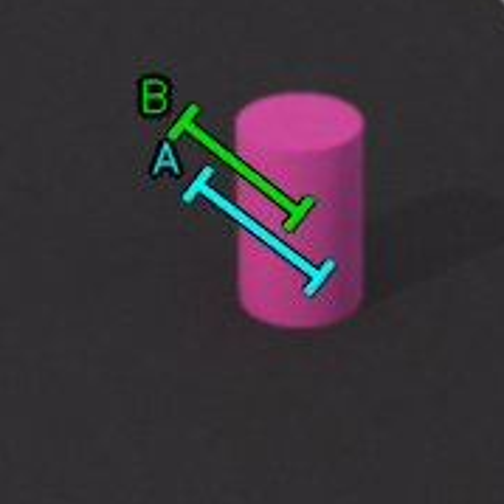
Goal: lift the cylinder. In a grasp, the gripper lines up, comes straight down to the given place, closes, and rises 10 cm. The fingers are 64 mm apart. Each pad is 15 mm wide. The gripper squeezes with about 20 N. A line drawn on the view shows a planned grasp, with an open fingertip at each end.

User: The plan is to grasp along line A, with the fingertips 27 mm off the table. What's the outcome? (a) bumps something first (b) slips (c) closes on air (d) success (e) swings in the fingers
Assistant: b
